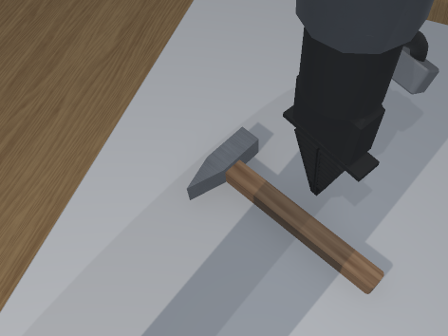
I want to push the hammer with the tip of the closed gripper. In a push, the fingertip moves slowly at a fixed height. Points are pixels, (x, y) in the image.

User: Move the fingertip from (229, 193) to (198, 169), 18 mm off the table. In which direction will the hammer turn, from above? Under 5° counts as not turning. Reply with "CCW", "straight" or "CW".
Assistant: CW
